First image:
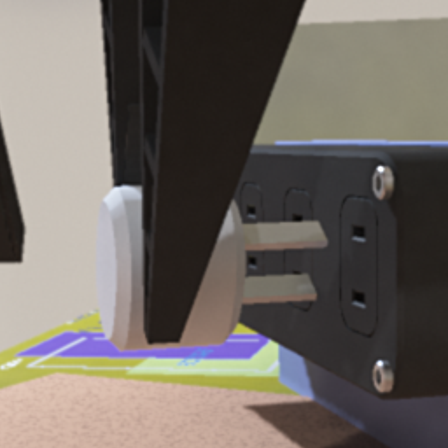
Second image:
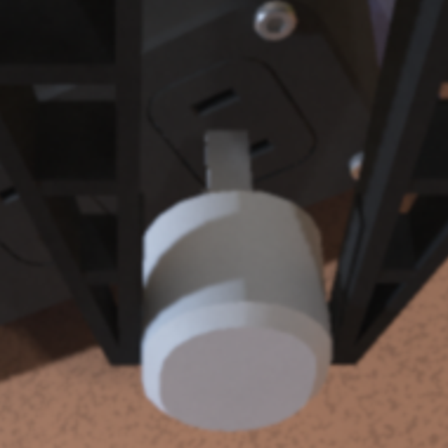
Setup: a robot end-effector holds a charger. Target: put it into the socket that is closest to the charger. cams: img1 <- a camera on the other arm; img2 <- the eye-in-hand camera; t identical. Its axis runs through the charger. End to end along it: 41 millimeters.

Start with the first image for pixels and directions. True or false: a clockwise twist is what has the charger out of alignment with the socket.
True
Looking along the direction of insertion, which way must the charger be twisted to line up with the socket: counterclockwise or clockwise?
counterclockwise
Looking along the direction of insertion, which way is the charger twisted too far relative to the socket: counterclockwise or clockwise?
clockwise
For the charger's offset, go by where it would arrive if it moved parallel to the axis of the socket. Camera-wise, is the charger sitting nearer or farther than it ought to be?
farther
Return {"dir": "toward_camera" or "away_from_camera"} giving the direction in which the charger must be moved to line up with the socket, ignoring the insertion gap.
{"dir": "toward_camera"}
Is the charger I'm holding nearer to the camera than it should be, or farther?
It's farther than it should be.
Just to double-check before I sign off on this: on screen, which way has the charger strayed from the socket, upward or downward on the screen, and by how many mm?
Upward, 1 mm
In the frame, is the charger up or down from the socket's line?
It's up from the line in the frame.
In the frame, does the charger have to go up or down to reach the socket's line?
It has to go down in the frame.
